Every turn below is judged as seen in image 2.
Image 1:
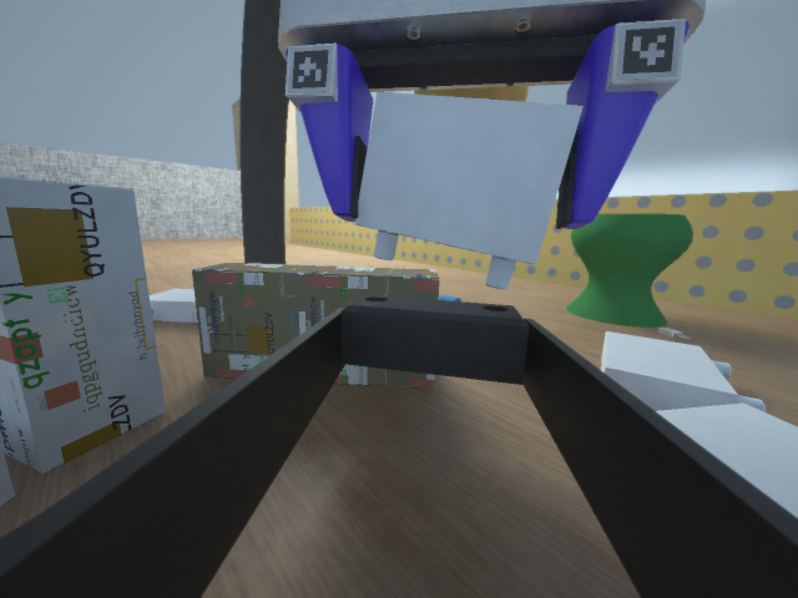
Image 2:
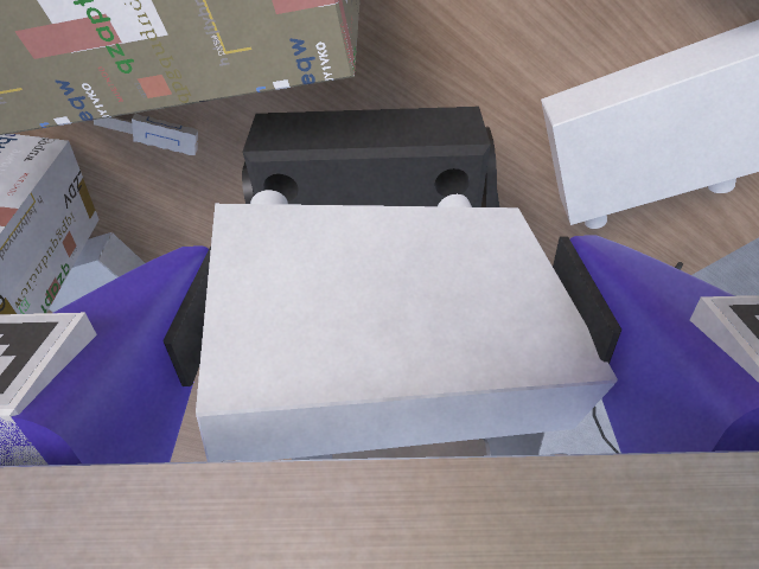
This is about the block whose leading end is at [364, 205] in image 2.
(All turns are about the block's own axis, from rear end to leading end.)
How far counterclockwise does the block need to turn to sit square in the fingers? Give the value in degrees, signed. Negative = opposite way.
11
